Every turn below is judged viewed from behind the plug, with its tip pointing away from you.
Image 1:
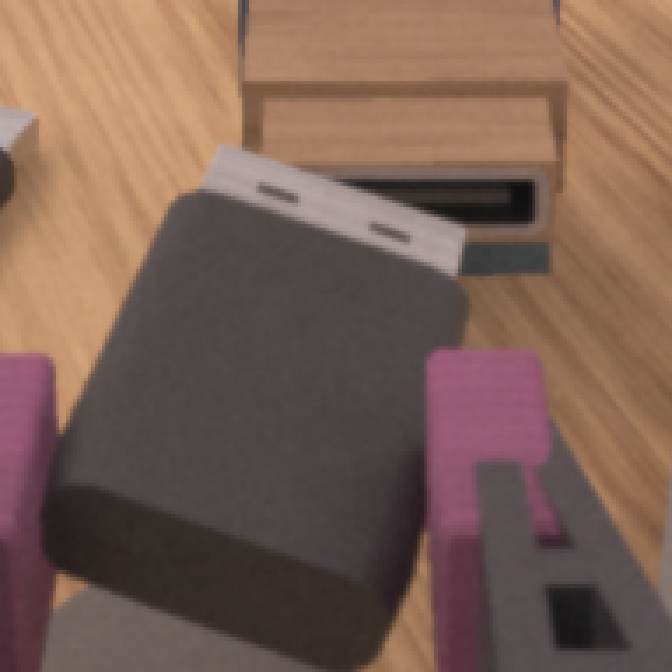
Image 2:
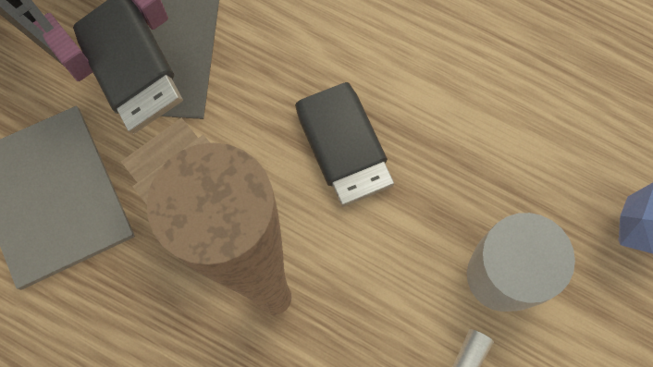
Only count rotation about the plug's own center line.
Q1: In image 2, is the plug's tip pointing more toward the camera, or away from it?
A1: toward
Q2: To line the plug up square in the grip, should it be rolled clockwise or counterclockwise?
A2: counterclockwise
